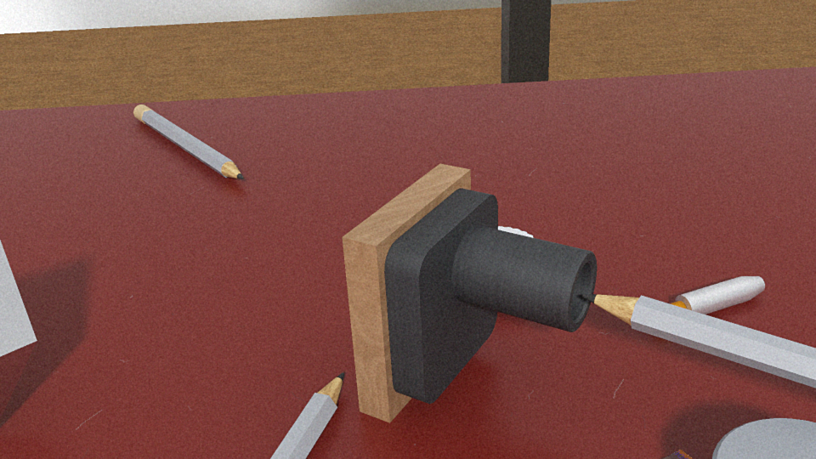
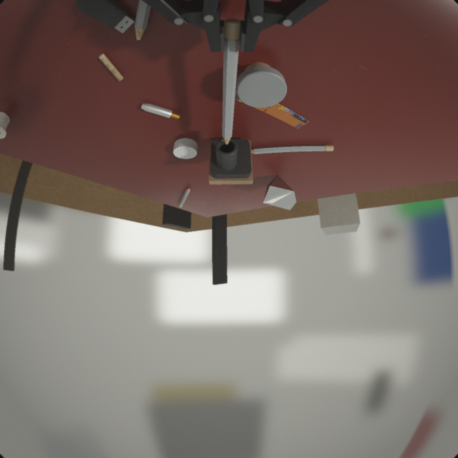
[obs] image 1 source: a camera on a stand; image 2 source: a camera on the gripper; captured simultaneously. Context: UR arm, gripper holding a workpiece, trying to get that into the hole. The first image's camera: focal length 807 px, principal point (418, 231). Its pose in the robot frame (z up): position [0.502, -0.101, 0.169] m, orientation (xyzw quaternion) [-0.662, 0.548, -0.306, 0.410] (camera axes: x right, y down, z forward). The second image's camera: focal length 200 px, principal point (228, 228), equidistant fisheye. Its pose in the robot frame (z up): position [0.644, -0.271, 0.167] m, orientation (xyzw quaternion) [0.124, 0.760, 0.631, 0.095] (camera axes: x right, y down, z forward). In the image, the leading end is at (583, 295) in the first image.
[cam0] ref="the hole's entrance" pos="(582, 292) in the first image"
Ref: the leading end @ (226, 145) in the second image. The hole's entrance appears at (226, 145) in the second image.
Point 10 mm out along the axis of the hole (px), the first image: (617, 300)
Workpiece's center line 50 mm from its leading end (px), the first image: (766, 352)
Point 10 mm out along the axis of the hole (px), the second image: (226, 140)
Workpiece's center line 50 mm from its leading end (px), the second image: (228, 111)
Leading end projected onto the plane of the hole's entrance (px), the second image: (226, 145)
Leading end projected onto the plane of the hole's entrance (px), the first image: (582, 295)
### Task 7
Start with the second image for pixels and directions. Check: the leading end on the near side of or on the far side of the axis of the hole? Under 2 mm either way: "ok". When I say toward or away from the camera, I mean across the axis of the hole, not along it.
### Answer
ok
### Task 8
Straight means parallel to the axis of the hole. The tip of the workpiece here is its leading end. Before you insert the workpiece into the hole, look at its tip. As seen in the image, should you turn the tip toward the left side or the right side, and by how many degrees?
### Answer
The right side, 2 degrees
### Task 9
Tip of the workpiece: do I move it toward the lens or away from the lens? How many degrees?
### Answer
Away from the lens, 2°
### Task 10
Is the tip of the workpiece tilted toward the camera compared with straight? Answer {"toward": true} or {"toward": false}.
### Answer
{"toward": true}
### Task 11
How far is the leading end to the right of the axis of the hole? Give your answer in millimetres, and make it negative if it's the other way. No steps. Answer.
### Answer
0
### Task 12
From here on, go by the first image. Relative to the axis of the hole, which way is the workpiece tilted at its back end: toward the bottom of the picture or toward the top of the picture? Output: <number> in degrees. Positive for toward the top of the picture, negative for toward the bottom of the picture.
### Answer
-3
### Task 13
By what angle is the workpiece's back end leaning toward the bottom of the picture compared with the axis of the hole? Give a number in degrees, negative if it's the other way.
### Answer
3
